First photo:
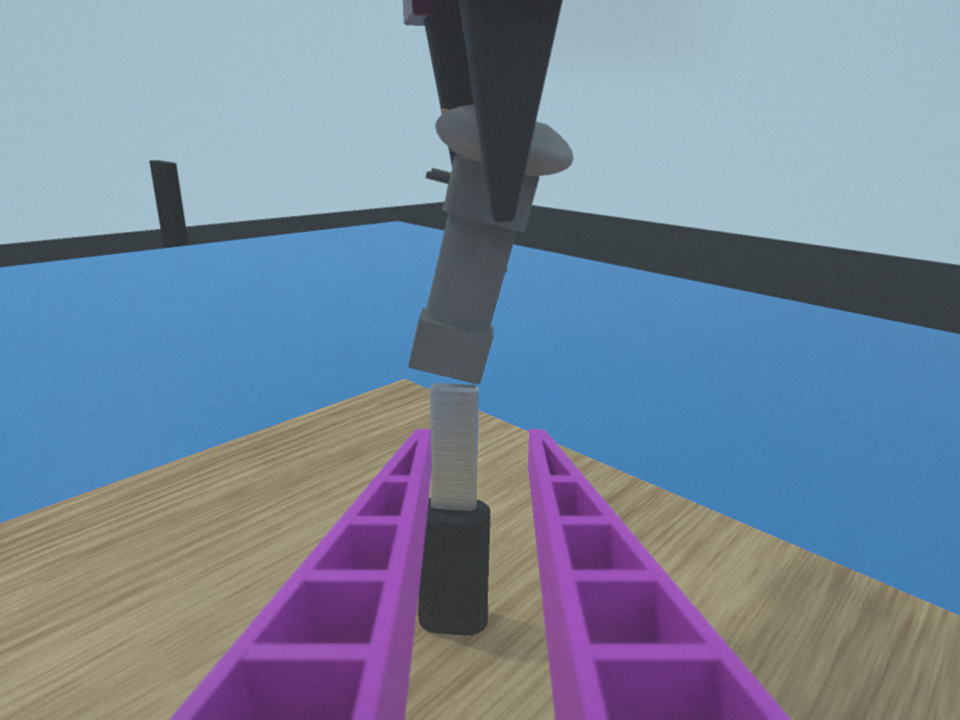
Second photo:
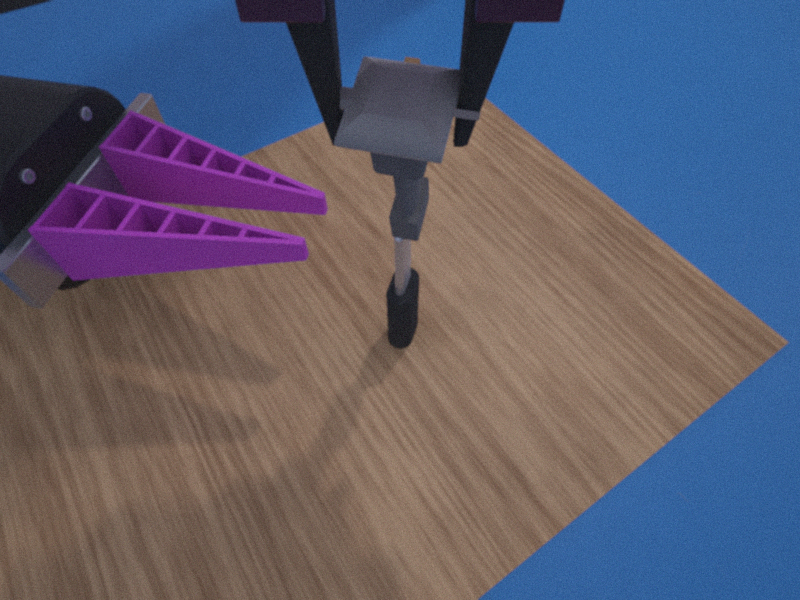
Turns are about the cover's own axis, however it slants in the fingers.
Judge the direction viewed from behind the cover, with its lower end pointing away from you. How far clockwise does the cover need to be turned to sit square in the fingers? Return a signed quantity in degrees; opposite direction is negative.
-14
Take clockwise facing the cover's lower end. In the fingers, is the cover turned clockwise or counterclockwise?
counterclockwise
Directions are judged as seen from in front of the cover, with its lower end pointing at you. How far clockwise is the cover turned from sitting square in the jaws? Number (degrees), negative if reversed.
-14
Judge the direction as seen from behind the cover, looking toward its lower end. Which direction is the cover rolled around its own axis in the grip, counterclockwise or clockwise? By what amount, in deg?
14 degrees clockwise
